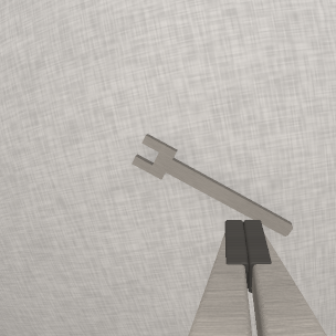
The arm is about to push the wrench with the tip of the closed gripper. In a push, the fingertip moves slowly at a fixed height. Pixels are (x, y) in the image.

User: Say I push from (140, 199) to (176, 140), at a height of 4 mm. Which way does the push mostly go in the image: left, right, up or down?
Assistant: up

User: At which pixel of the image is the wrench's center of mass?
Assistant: (210, 187)

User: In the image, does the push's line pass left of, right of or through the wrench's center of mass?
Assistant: Left of it

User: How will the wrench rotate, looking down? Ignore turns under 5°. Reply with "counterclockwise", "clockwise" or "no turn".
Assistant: clockwise
